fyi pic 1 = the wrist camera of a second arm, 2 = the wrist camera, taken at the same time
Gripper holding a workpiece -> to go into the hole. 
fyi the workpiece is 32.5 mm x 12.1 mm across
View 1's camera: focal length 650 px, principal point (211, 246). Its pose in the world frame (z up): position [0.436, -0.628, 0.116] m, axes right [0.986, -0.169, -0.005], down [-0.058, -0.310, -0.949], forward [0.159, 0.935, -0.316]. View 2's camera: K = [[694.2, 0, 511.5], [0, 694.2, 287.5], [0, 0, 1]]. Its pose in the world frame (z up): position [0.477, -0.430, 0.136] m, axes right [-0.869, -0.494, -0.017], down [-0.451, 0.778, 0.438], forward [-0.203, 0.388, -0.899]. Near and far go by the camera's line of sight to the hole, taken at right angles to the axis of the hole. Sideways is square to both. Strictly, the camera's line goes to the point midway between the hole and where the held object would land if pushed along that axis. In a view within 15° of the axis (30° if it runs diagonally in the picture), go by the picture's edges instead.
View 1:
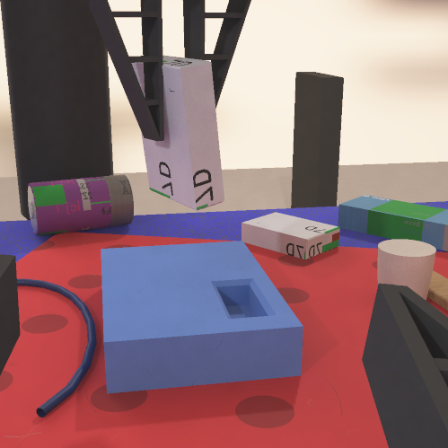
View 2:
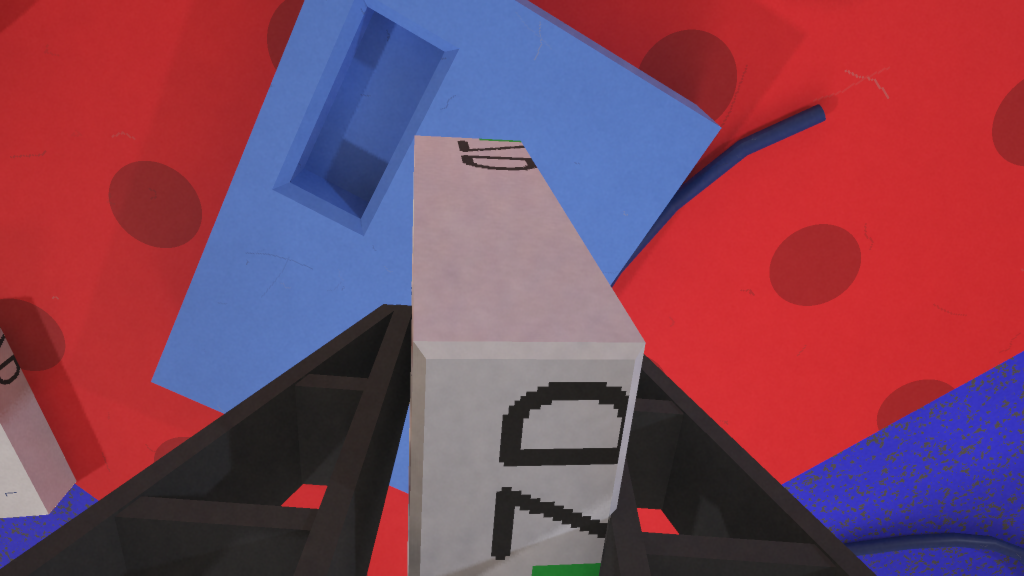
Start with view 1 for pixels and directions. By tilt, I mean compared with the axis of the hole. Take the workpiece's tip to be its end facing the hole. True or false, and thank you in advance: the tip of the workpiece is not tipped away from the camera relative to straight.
False
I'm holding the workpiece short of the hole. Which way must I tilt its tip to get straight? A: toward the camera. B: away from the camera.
A
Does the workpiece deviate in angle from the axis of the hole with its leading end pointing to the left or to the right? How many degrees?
5° right
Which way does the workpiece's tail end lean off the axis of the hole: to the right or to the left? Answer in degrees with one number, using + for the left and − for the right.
5
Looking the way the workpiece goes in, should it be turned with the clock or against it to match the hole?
With it
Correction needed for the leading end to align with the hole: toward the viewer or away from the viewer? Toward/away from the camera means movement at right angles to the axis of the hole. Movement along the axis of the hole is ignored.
Away
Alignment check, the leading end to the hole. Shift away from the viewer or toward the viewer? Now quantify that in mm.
7 mm away
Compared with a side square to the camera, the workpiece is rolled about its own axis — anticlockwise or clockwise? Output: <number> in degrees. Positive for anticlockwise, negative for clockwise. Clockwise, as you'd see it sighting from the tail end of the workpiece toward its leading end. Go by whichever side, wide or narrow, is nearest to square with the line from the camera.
31
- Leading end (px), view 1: (185, 196)
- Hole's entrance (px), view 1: (241, 297)
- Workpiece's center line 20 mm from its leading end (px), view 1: (179, 143)
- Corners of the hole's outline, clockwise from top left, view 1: (216, 282), (249, 280), (269, 313), (232, 316)
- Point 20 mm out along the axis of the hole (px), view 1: (241, 249)
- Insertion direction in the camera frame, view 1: [0.00, 0.95, 0.32]
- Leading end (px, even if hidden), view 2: (461, 268)
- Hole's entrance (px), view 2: (361, 122)
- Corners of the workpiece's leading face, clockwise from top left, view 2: (420, 140), (513, 144), (496, 376), (414, 376)
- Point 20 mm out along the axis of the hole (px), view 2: (333, 152)
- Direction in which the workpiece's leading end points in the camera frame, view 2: [-0.13, -0.41, 0.90]
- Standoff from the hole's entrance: 43 mm
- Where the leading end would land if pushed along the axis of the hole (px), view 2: (481, 168)
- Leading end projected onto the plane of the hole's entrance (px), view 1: (187, 304)
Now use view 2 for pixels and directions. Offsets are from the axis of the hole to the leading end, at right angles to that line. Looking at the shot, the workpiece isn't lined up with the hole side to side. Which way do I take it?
Left
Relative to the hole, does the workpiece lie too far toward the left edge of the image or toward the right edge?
It lies too far toward the right edge.
